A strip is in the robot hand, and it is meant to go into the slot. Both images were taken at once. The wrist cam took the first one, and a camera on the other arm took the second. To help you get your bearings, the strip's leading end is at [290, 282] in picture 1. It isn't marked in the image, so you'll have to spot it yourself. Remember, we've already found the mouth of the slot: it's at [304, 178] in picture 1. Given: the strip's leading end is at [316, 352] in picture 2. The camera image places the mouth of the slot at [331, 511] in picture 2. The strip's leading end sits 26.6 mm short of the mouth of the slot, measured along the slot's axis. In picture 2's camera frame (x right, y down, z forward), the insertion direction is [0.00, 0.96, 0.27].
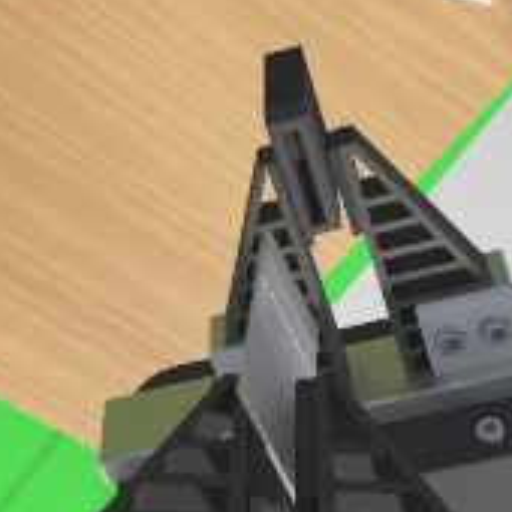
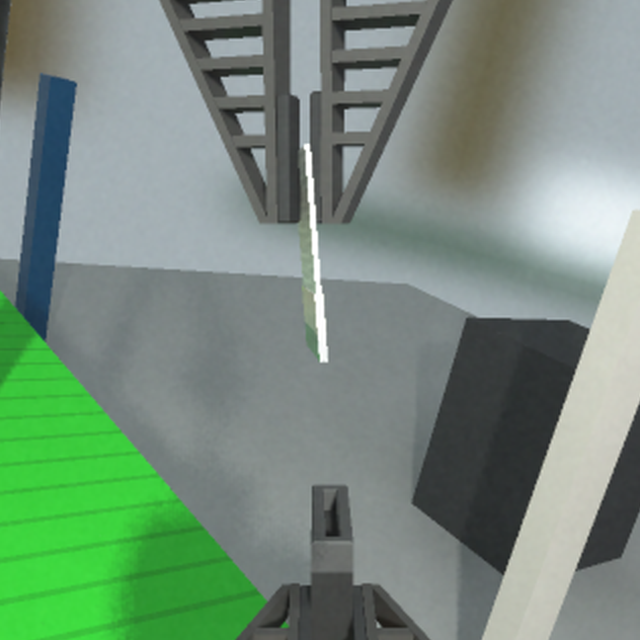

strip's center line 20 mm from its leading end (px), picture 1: [278, 381]
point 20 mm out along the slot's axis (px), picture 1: [310, 257]
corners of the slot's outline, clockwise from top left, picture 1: [282, 133], [296, 129], [325, 222], [311, 225]
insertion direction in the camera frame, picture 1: [0.01, -0.42, 0.91]
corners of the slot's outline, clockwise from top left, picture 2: [323, 489], [336, 489], [339, 535], [325, 535]
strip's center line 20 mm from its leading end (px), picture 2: [306, 224]
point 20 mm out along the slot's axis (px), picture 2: [331, 395]
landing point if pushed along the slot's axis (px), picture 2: [316, 506]
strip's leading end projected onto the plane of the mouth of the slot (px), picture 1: [285, 173]

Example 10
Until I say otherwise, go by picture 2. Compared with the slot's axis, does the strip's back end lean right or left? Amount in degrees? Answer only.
left, 4 deg

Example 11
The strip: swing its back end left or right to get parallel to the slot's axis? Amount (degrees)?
right, 4 deg

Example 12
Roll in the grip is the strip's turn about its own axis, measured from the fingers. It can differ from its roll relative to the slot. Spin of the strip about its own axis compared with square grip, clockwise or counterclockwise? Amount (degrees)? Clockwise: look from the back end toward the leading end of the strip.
counterclockwise, 26 deg

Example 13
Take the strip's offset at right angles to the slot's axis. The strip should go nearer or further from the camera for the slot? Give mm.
Nearer, 1.6 mm.

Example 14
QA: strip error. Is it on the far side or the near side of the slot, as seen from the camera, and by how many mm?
Far side, 1.6 mm

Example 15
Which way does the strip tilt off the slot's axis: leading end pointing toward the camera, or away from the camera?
toward

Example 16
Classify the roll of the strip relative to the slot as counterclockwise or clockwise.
counterclockwise
